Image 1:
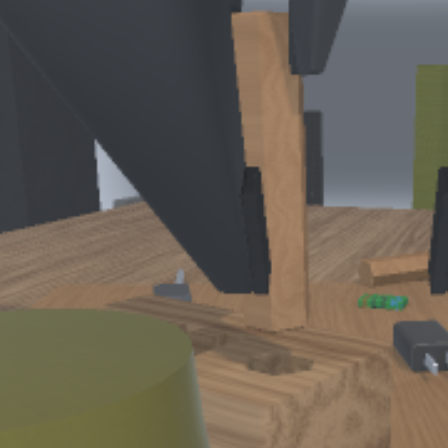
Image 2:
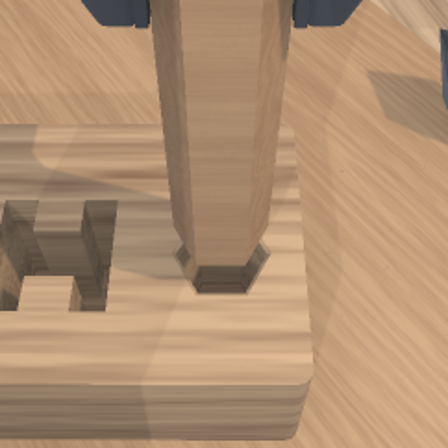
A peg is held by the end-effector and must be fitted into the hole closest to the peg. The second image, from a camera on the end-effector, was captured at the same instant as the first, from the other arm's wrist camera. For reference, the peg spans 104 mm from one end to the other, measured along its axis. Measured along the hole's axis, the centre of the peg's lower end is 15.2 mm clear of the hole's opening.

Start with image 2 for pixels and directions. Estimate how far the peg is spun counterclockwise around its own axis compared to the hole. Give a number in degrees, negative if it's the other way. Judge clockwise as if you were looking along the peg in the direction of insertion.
0
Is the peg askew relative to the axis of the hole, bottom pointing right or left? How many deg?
0 deg
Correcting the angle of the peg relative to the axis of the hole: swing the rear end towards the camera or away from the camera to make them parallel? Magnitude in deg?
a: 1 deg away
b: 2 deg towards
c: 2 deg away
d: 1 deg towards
c
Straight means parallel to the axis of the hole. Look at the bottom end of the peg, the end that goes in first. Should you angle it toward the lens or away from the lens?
toward
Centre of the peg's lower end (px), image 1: (277, 323)
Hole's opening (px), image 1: (279, 362)
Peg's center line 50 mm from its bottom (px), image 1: (271, 184)
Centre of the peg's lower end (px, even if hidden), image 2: (220, 227)
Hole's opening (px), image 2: (221, 252)
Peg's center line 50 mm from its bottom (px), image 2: (221, 123)
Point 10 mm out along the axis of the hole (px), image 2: (221, 236)
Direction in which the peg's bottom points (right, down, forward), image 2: [0.00, 0.65, 0.76]
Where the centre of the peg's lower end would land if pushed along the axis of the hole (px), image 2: (220, 253)
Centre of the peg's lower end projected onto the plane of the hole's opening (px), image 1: (278, 362)
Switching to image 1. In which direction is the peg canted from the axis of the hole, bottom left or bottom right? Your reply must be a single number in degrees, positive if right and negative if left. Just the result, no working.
1
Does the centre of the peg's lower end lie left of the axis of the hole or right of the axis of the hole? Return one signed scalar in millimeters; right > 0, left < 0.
0
